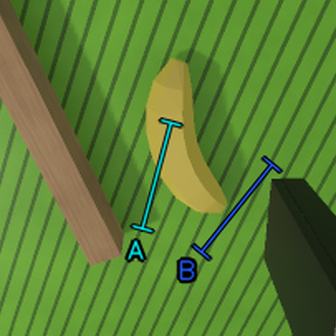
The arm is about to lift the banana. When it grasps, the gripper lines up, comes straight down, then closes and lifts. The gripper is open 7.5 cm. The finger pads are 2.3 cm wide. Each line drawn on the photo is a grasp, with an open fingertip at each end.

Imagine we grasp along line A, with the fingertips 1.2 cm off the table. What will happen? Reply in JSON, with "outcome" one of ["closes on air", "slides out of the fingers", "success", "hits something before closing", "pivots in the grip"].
{"outcome": "hits something before closing"}
